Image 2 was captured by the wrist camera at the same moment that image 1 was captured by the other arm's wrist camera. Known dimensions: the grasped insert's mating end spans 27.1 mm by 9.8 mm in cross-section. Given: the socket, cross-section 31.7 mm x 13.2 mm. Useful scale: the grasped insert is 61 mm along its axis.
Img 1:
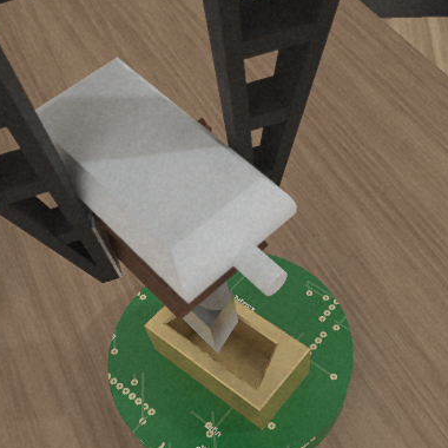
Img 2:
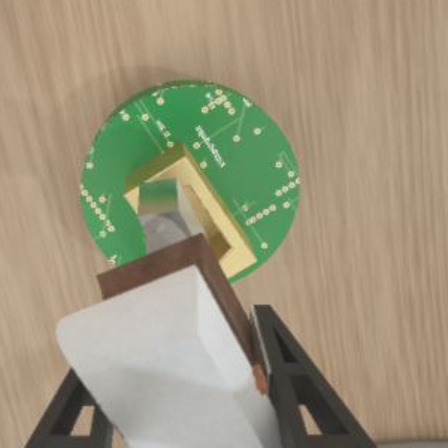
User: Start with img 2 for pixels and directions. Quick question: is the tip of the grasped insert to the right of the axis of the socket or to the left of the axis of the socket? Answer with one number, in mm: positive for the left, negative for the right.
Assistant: 3.6
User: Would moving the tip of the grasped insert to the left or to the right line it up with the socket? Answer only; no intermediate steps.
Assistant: right
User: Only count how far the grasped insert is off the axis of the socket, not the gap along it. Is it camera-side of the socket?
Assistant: Yes.
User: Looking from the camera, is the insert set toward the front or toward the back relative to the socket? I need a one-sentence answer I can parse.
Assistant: It is set toward the front.
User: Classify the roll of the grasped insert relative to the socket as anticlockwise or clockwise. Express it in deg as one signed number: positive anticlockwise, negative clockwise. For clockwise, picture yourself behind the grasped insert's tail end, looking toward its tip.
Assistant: -7.6
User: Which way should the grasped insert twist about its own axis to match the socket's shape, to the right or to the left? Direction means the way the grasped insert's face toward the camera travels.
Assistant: left
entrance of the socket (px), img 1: (225, 336)
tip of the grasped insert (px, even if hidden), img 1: (197, 308)
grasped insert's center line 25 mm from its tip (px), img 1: (180, 260)
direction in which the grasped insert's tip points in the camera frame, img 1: [0.02, 0.41, 0.91]
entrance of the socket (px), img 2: (191, 229)
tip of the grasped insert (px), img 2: (176, 212)
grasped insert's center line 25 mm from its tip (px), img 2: (180, 275)
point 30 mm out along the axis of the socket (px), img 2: (204, 296)
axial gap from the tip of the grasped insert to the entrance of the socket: 4.8 mm
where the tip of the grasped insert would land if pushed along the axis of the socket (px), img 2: (175, 205)
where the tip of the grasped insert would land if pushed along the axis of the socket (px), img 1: (200, 317)
